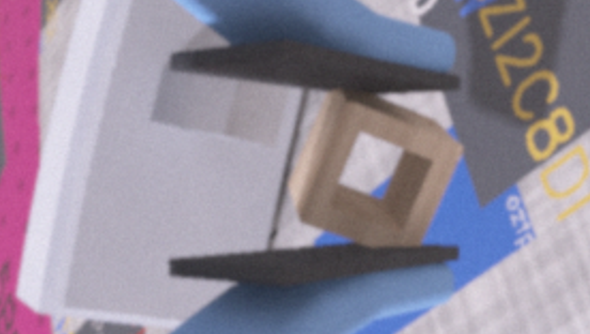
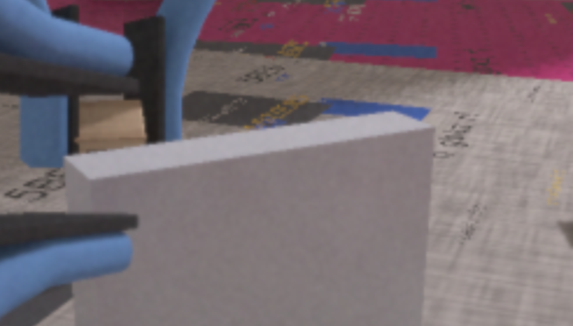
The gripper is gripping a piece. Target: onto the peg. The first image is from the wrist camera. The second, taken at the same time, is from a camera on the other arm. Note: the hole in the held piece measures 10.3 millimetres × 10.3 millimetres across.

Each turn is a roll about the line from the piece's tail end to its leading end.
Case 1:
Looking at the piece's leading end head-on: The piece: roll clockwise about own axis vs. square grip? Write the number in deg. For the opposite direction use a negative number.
-20
